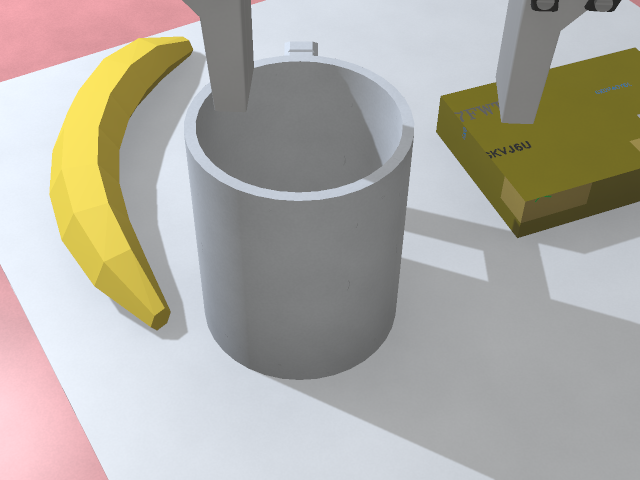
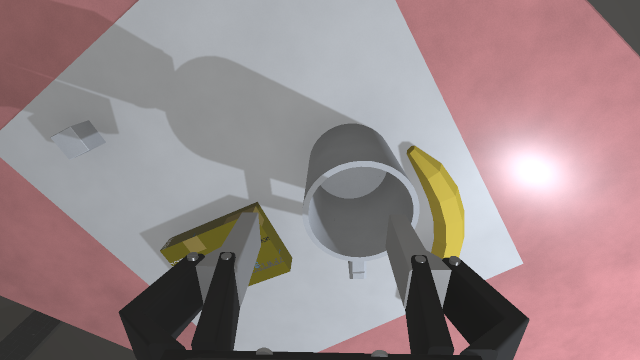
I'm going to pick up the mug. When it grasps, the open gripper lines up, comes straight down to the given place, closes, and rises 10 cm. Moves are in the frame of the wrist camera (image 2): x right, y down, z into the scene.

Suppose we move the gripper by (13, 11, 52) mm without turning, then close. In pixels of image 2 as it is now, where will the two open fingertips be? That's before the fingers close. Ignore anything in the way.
(290, 232) and (389, 234)

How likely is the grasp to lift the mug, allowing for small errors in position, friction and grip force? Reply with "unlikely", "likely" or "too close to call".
likely
